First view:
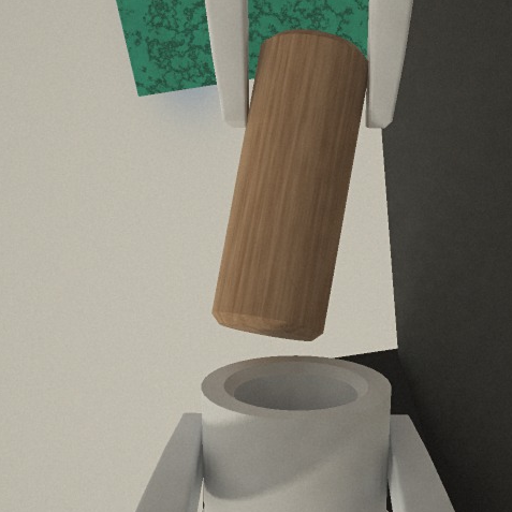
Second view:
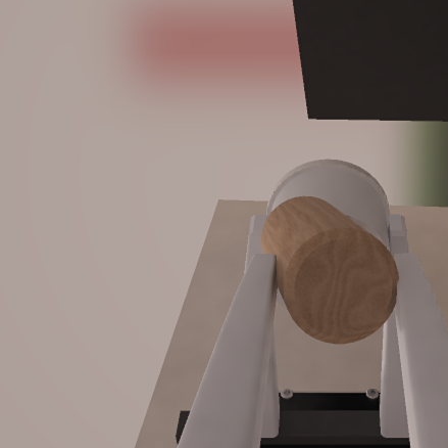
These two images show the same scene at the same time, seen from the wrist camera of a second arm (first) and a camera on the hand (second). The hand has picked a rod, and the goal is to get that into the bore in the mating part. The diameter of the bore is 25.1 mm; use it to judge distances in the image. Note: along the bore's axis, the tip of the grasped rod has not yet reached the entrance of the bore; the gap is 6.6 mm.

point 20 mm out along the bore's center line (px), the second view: (327, 308)
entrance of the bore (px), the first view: (296, 384)
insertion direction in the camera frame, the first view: [0.00, 0.96, 0.29]
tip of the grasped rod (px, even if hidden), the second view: (303, 238)
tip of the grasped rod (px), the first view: (265, 332)
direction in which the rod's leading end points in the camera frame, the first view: [-0.17, 0.98, -0.06]
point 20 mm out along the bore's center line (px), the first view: (296, 287)
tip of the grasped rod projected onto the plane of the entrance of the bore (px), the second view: (304, 226)
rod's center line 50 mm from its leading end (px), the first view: (305, 109)
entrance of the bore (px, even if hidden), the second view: (327, 269)
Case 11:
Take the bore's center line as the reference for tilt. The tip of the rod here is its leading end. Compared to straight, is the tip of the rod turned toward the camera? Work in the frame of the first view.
Yes
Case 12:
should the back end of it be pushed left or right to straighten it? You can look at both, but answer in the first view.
left
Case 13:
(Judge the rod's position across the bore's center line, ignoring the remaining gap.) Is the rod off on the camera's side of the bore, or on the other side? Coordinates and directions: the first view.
the other side
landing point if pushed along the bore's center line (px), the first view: (265, 361)
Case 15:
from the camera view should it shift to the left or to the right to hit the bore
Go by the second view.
to the right
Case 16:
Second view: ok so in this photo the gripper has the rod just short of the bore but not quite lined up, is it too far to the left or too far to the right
too far to the left
